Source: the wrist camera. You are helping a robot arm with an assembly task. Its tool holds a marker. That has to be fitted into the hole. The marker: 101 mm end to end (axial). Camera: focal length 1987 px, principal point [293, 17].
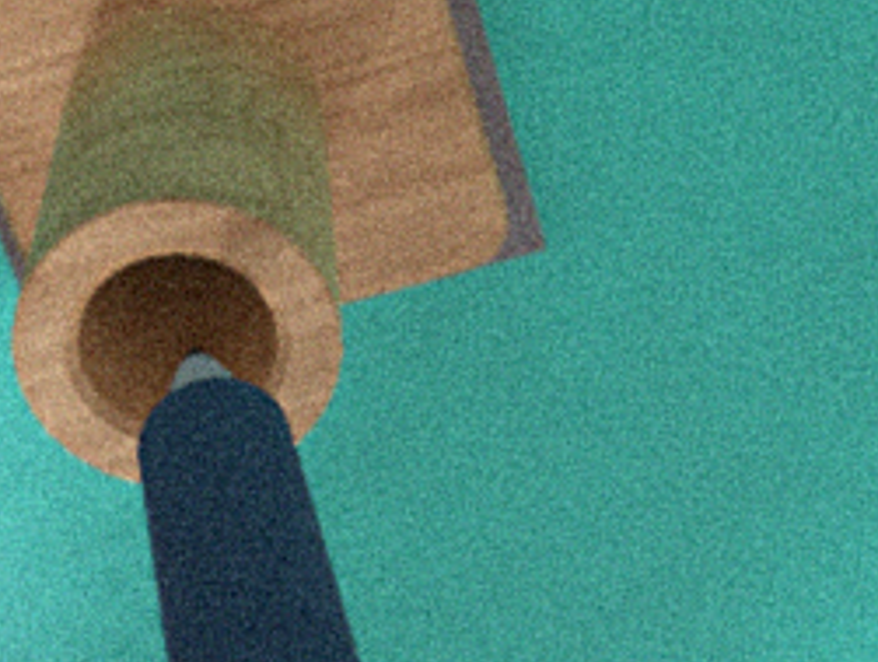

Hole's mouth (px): [177, 348]
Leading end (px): [194, 352]
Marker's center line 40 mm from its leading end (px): [246, 590]
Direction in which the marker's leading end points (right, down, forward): [-0.15, -0.30, 0.94]
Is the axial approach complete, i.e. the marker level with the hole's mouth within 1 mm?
Yes
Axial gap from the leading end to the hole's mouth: 0 mm
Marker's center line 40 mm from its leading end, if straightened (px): [177, 619]
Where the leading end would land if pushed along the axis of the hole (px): [194, 351]
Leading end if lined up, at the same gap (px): [177, 350]
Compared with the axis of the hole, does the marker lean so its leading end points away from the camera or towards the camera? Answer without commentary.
Away
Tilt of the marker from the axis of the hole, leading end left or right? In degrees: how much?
Left, 7.3°
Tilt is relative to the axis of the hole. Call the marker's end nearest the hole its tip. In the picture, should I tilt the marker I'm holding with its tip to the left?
No
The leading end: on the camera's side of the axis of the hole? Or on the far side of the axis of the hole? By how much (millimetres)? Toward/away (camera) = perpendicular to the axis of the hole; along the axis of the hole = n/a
0 mm
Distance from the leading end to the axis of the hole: 2 mm
